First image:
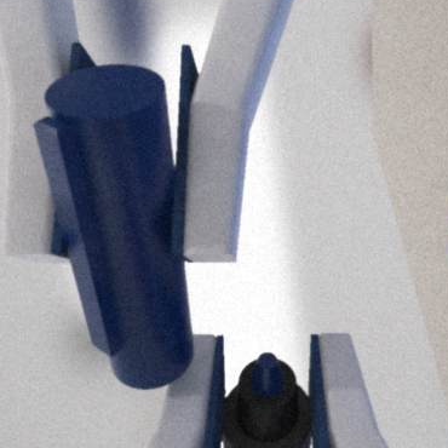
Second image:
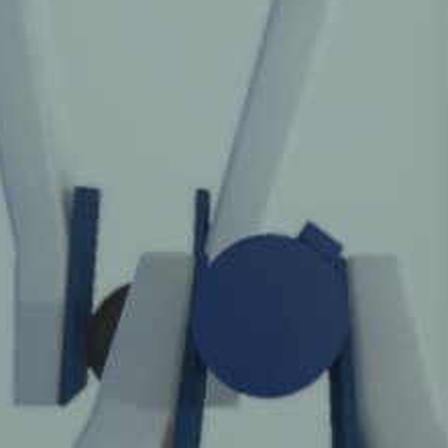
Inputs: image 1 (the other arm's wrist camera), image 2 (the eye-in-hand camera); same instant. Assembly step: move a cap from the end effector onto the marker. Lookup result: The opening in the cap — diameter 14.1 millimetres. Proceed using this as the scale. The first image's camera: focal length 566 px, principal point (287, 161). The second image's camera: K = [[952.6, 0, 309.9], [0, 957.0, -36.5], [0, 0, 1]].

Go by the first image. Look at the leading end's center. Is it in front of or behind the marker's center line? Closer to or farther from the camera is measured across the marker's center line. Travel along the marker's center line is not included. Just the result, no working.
Behind

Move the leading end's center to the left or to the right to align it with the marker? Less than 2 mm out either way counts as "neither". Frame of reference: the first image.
Right
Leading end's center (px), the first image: (153, 353)
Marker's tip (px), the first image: (267, 360)
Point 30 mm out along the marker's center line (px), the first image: (268, 246)
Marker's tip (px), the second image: (128, 331)
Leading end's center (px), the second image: (268, 343)
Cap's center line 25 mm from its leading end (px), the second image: (268, 333)
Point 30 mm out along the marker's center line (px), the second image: (97, 316)
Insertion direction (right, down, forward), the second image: [-0.04, 0.41, 0.91]
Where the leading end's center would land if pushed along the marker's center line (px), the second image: (268, 343)
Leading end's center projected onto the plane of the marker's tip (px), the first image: (153, 354)
